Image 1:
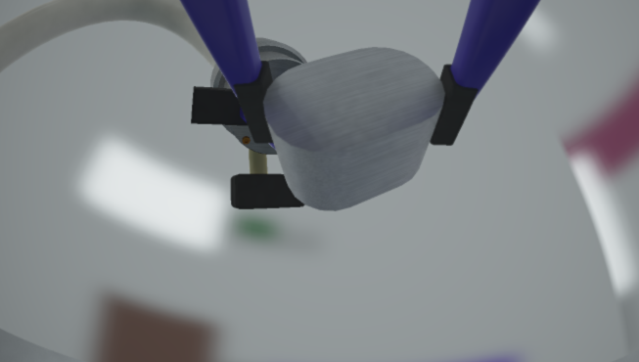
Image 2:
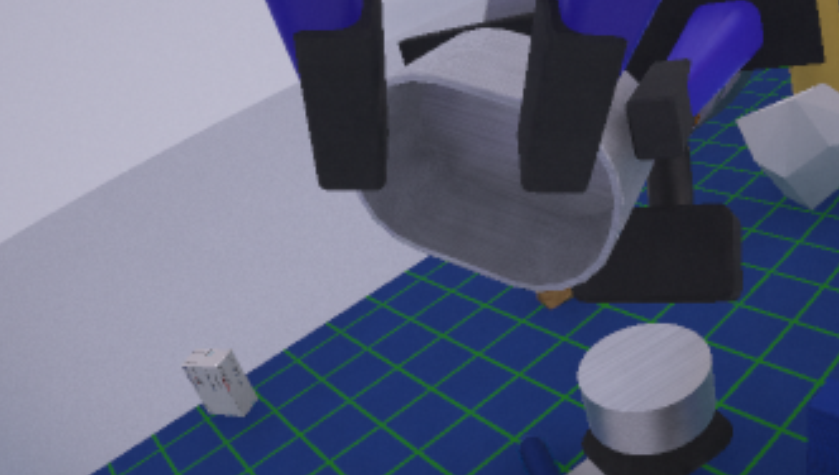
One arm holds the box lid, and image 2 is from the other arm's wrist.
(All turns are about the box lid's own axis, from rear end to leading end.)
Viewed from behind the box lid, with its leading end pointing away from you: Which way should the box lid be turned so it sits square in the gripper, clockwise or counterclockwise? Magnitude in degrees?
clockwise, 25 degrees
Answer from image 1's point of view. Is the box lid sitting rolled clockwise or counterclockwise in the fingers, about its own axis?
counterclockwise
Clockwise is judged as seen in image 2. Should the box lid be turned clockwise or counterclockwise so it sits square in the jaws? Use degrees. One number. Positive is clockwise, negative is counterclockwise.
-25
